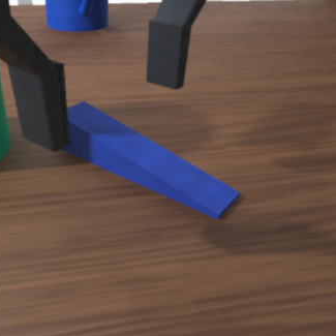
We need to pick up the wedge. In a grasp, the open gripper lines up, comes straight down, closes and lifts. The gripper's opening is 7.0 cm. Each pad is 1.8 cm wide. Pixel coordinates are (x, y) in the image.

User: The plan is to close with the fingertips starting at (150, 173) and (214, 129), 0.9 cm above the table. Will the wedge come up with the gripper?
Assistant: No
